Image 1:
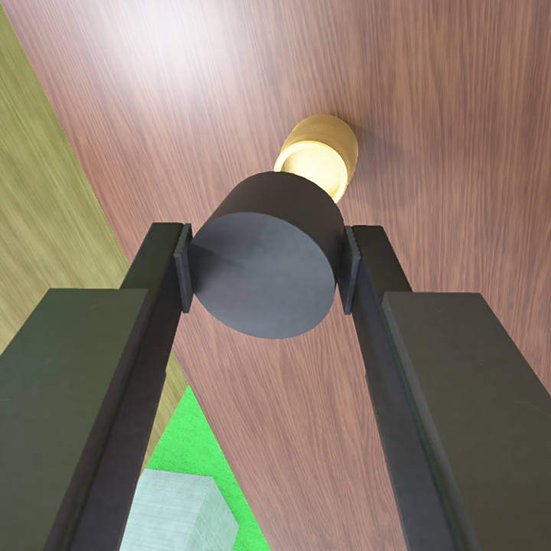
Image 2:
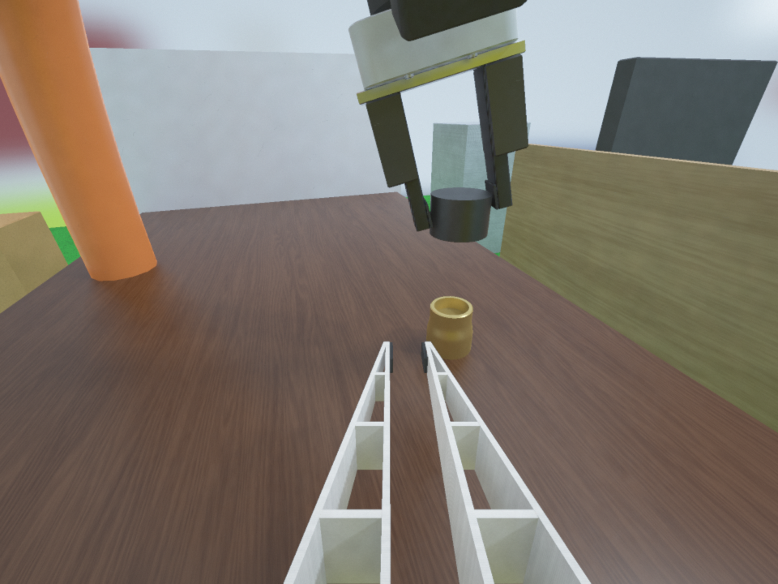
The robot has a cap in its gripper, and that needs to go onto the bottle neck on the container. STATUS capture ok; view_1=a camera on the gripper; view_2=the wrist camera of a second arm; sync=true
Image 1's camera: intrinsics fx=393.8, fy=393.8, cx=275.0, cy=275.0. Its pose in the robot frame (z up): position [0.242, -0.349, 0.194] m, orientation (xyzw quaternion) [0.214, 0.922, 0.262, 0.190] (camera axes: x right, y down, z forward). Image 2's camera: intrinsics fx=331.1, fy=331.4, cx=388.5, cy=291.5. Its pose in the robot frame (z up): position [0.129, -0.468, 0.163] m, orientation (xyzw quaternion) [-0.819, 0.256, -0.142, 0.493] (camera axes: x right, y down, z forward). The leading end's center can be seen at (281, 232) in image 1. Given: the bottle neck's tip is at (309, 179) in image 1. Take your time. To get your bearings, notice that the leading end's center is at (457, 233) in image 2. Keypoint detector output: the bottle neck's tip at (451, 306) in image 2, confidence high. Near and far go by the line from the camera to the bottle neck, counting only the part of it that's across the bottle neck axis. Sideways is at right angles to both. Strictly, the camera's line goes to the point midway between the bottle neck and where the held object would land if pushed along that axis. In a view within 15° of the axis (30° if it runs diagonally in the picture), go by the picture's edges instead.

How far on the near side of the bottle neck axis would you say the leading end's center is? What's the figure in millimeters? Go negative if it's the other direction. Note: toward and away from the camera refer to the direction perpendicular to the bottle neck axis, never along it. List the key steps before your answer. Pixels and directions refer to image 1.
Image 1: leading end at (281, 232), bottle neck at (309, 179)
Image 2: leading end at (457, 233), bottle neck at (451, 306)
Let g be the gap along the axis, d the offset away from image 1's camera, and s the offset to the right in image 1
s ≈ -1.2 mm
In image 1 it looks 18.3 mm out along the axis: 0.4 g + 0.92 d + 0.01 s = 18.3
In image 2 it looks 51.5 mm out along the axis: 0.86 g + 0.5 d + 0.05 s = 51.5
Solving: g = 64.7 mm, d = -8.2 mm
=> 8.2
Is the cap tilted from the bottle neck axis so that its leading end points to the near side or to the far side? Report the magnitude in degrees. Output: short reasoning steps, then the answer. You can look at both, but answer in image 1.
If it were straight, the cap would be seen about 32° from end-on
It's seen about 32° from end-on
Its tail end leans 32 - 32 = 0°
=> 0°
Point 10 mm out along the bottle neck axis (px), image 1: (305, 187)
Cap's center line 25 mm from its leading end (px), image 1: (260, 277)
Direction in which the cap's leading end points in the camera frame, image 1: [0.24, -0.56, 0.79]
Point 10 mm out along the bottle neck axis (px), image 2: (452, 295)
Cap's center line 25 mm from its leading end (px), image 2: (460, 196)
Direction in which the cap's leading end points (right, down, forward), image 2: [0.02, 0.88, 0.47]
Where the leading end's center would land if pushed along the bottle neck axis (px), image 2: (451, 311)
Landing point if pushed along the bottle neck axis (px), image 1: (313, 163)
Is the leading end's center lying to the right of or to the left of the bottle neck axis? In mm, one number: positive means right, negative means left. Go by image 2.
0.4
